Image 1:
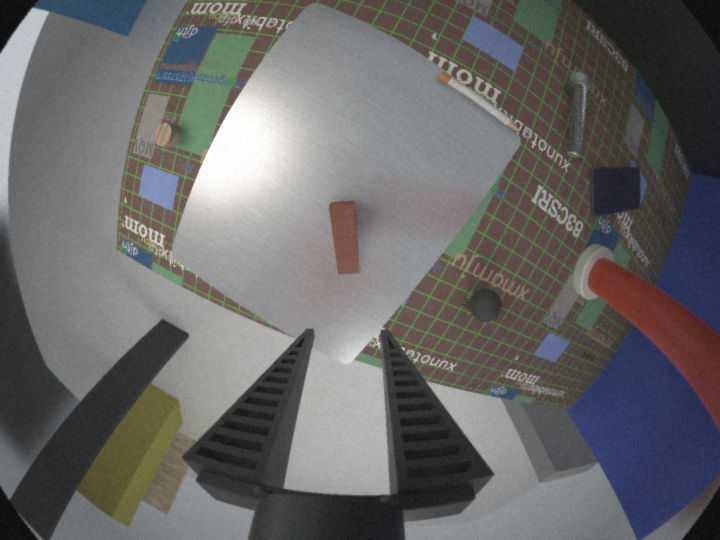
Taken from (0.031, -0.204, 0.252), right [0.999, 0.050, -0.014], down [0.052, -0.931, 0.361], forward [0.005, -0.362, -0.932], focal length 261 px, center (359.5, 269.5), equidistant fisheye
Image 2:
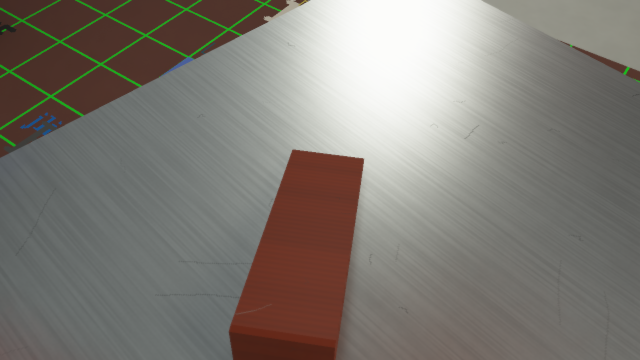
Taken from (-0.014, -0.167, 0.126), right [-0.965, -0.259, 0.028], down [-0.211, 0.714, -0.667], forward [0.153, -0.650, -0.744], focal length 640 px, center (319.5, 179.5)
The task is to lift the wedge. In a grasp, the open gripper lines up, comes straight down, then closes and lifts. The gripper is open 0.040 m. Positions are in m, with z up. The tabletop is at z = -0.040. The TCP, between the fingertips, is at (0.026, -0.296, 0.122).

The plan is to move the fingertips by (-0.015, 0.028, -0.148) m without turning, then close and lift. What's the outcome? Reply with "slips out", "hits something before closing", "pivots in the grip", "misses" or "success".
success

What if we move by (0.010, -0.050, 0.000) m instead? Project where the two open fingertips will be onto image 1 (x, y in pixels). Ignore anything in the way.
(331, 388) and (387, 389)

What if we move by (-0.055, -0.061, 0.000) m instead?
(249, 388) and (297, 393)
